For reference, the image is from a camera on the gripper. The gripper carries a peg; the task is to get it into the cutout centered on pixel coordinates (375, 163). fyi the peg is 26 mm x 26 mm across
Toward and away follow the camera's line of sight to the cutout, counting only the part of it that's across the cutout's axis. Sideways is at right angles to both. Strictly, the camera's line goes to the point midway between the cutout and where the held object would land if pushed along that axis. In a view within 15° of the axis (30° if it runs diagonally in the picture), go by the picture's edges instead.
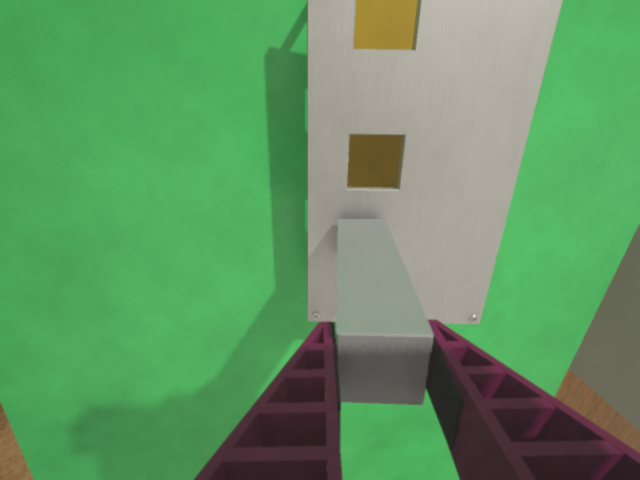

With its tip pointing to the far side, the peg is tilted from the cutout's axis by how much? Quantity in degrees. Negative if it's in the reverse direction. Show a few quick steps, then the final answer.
If it were straight, the peg would be seen about 24° from end-on
It's seen about 23° from end-on
Its tail end leans 24 - 23 = 1° to the near side, so its tip points to the far side
Final answer: 1
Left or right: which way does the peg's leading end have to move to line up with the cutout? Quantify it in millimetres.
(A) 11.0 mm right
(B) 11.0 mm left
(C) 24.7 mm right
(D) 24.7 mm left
C
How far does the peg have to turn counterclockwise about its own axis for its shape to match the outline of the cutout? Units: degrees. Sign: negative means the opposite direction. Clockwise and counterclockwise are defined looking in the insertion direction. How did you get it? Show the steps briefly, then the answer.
Across its tip, its midline runs from (338, 240) to (382, 240)
Matched to the cutout, that would run from (338, 239) to (382, 241)
So it's rolled about 2° counterclockwise
Final answer: -2
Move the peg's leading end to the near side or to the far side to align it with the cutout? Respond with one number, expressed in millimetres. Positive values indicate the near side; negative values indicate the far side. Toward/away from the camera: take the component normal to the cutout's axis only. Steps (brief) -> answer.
Tip at (360, 240), cutout at (375, 163)
Gap along the axis ≈ 5.0 mm
Pushed straight in, it lands at (359, 237)
Its miss has a component of 60.1 px to the far side
Scale that way ≈ 1.71 px/mm
Offset = 60.1 / 1.71 = 35.1 mm
Final answer: 35.1
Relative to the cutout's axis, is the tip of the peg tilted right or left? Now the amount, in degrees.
2 degrees right
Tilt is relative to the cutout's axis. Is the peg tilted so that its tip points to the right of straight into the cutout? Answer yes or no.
yes
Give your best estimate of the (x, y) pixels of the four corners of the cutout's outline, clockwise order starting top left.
(349, 134), (405, 135), (398, 189), (347, 189)
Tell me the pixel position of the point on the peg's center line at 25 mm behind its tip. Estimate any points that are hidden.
(363, 259)
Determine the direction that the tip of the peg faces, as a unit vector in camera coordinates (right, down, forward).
[0.06, -0.38, 0.92]
